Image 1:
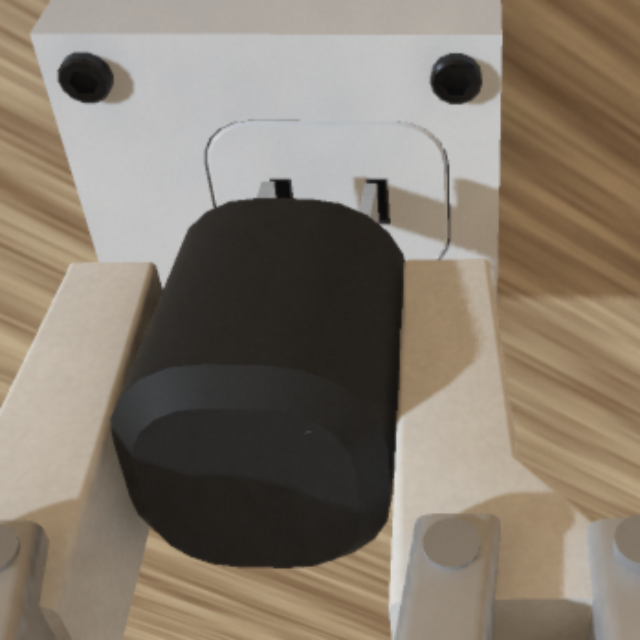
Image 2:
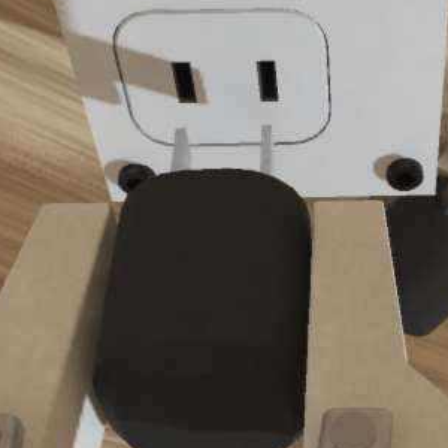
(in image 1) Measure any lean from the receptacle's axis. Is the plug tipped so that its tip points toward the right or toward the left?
Its tip points toward the right.
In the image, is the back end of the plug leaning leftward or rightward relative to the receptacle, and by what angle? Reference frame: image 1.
Leftward, 2°
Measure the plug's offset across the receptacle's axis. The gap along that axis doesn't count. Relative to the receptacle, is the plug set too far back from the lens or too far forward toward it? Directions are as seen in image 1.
Too far forward toward the lens, 5.3 mm.
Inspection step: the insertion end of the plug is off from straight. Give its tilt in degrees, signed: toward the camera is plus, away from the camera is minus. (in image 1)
-3°
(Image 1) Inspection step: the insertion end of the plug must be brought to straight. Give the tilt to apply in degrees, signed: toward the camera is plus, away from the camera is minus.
3°
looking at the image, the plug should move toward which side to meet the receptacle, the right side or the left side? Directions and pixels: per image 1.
the right side
